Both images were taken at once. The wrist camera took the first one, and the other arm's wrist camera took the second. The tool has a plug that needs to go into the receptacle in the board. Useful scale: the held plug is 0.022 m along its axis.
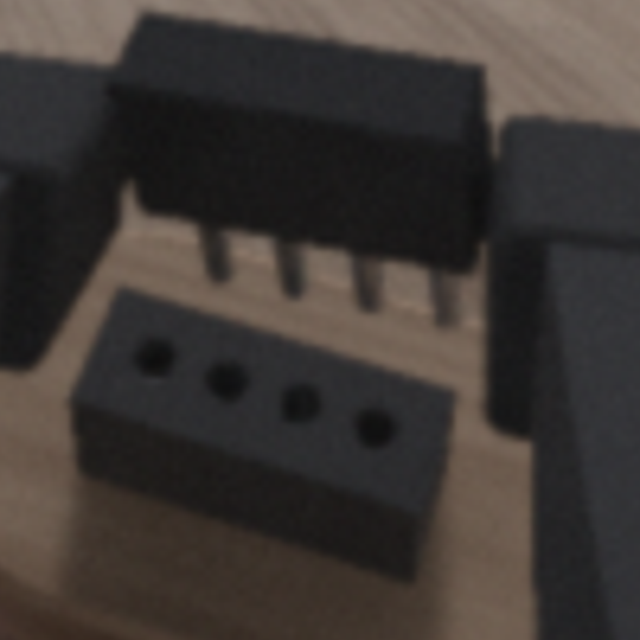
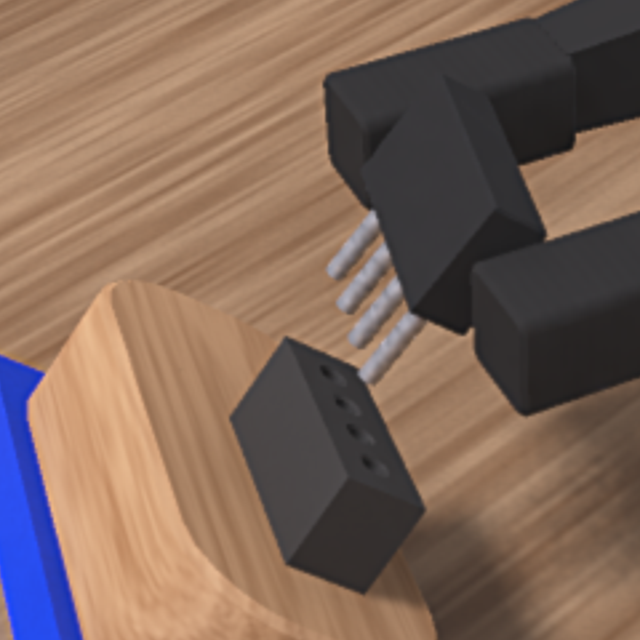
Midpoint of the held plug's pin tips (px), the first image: (332, 293)
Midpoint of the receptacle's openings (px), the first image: (263, 393)
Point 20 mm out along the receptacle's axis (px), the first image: (264, 221)
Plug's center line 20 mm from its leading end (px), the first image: (297, 94)
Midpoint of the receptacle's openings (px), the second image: (353, 419)
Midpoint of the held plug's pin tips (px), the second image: (350, 324)
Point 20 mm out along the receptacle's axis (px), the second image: (474, 249)
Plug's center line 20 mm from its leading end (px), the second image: (479, 165)
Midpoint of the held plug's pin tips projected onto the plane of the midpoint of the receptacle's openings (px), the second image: (308, 384)
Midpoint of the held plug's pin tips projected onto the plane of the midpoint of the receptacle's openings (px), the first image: (330, 352)

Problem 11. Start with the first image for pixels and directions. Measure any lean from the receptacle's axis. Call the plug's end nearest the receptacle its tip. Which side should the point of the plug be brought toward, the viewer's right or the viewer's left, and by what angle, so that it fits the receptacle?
The viewer's left, 7.5°

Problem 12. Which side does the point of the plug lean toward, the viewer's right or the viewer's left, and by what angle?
The viewer's right, 7.5°

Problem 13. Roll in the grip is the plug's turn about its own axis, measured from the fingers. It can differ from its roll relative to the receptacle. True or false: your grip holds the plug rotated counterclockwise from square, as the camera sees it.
False

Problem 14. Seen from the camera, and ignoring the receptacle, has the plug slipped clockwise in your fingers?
Yes

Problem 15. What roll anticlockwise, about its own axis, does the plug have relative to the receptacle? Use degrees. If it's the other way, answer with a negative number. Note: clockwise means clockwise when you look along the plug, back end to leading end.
1.7

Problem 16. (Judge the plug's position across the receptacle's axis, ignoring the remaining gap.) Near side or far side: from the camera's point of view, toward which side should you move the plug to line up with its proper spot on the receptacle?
Near side

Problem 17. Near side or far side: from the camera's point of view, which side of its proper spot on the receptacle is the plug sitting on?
Far side

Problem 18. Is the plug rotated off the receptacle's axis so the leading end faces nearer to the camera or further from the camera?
Nearer
